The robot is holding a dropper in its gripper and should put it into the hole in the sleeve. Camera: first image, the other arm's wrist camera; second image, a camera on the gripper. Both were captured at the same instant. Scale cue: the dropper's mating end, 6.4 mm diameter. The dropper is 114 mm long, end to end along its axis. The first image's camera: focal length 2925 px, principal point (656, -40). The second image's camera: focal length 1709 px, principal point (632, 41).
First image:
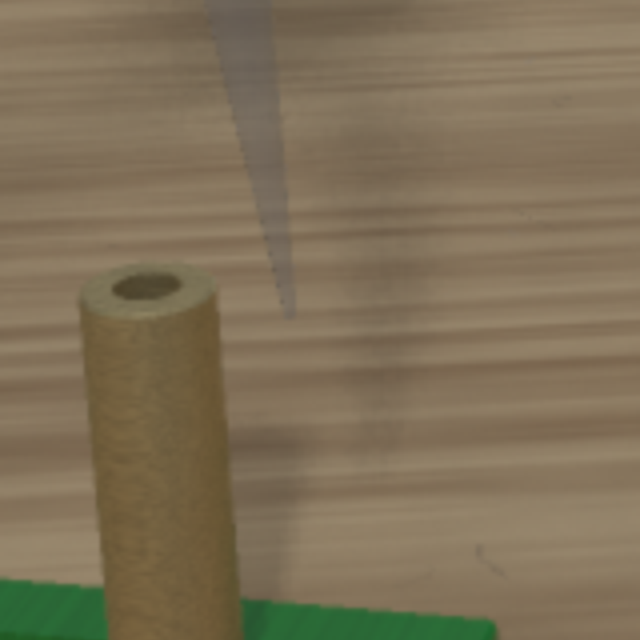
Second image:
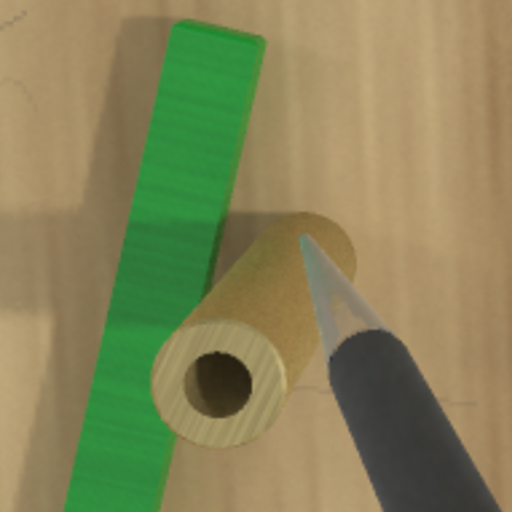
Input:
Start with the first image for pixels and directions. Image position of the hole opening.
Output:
(147, 286)
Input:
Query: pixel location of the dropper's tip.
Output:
(290, 315)
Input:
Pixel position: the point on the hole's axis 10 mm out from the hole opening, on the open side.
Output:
(139, 194)
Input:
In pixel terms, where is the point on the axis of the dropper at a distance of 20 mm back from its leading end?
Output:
(263, 153)
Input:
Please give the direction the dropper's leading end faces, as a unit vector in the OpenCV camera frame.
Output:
[0.06, 0.83, 0.55]
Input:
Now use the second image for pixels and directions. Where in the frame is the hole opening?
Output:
(218, 385)
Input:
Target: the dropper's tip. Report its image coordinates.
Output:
(305, 239)
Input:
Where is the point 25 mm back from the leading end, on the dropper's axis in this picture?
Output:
(340, 310)
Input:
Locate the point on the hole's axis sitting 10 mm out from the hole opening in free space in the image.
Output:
(196, 416)
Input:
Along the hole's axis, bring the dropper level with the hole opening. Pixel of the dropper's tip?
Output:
(305, 238)
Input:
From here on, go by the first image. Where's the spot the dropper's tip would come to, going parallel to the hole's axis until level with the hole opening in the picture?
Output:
(290, 318)
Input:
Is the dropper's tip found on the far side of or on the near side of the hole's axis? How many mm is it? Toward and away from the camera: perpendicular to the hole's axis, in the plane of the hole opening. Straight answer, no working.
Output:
11.3 mm to the near side
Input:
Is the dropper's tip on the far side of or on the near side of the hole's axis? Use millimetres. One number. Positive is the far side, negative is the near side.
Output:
-11.3
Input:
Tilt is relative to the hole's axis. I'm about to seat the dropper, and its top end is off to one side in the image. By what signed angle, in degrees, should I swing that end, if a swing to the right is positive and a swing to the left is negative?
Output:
5°
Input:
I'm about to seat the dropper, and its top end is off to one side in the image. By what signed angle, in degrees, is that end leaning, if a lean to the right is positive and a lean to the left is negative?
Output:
-5°
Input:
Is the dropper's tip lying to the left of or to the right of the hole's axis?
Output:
right
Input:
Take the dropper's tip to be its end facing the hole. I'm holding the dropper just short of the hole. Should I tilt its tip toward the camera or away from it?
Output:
Toward the camera.
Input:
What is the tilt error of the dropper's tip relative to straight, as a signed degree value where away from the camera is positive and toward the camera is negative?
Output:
+16°
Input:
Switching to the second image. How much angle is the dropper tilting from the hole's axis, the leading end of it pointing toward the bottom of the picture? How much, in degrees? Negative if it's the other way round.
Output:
-3
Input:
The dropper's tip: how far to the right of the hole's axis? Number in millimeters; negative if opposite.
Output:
9.3
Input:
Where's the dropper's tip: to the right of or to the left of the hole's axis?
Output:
right
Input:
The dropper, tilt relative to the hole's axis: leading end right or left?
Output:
left
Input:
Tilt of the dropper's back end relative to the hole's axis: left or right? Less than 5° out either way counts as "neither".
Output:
right
